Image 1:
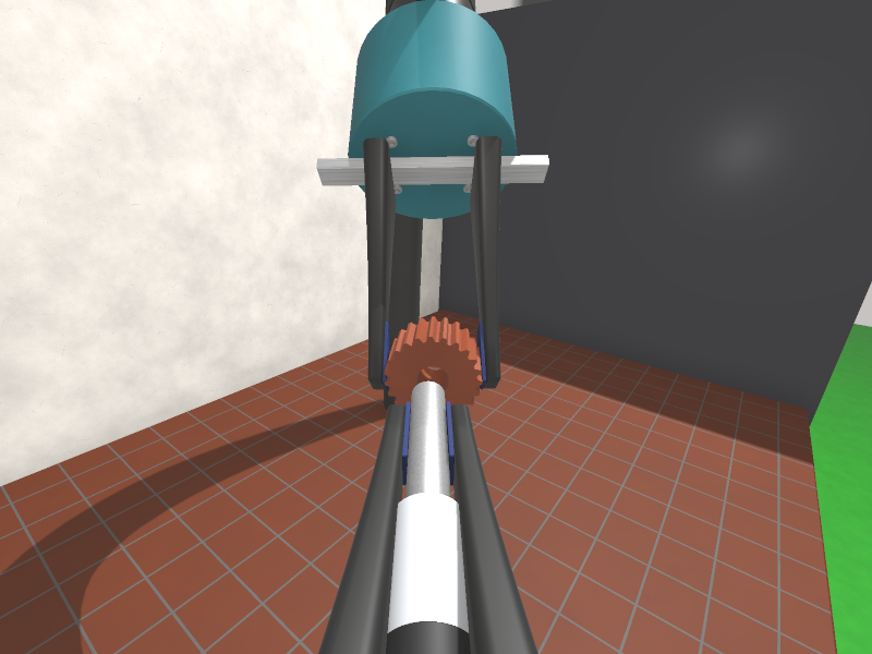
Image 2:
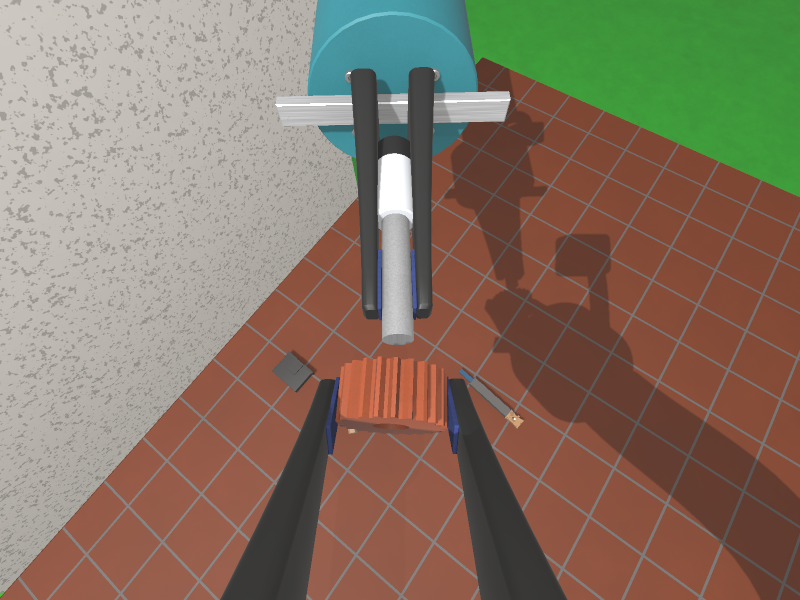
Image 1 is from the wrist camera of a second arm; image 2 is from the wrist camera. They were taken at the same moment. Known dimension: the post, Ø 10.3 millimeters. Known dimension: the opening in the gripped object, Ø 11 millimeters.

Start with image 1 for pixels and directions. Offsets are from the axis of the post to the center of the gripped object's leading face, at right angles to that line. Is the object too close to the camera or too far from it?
Too far
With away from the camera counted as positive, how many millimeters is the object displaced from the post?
1 mm
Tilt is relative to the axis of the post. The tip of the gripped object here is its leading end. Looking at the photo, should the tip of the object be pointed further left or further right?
It should be pointed further right.
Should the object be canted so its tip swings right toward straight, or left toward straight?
Right
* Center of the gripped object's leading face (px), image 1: [432, 380]
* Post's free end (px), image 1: [428, 395]
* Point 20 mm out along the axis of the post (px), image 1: [428, 363]
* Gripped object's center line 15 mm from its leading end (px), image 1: [435, 358]
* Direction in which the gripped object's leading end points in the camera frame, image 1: [-0.07, 0.44, -0.90]
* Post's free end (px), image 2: [397, 339]
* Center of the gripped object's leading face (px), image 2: [393, 373]
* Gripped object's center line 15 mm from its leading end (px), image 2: [391, 422]
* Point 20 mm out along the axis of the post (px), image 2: [399, 402]
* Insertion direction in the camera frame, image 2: [-0.01, -0.90, 0.43]
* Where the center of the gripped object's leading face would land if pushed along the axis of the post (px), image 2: [393, 341]
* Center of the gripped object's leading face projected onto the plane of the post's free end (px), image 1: [433, 398]
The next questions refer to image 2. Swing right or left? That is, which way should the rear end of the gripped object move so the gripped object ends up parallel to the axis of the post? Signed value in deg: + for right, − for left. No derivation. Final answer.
4
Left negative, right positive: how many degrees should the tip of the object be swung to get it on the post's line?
-4°
